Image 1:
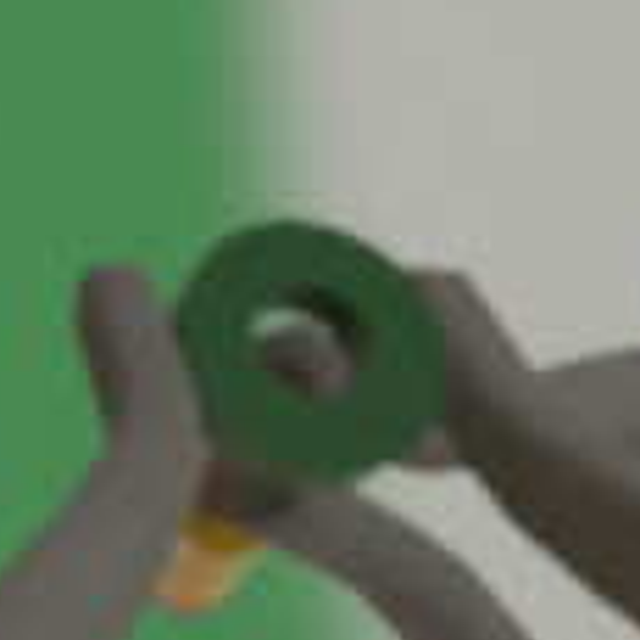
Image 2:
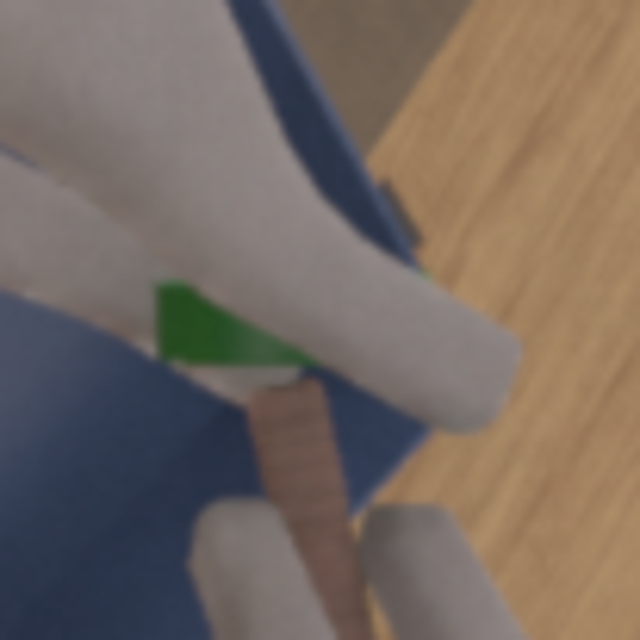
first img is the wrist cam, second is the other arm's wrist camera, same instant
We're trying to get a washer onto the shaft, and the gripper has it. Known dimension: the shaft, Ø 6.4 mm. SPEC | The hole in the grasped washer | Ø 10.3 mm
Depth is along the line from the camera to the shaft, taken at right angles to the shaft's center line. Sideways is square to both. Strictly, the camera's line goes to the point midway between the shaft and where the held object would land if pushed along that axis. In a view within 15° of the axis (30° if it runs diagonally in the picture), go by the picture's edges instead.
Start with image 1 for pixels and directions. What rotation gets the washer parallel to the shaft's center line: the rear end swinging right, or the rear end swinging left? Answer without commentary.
left
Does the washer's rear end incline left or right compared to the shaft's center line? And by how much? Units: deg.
7 degrees right
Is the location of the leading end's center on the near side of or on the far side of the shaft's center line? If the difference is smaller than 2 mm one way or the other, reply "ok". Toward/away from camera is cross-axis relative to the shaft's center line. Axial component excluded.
ok
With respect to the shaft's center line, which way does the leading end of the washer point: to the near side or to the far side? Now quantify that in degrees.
9 degrees to the near side
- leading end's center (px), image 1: (289, 365)
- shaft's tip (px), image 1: (283, 387)
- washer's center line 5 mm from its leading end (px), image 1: (307, 346)
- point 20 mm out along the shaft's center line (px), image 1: (315, 325)
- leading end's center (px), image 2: (292, 354)
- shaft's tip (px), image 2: (281, 384)
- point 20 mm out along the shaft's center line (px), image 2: (232, 161)
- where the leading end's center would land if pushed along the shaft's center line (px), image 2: (298, 381)
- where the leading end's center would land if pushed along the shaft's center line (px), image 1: (285, 372)
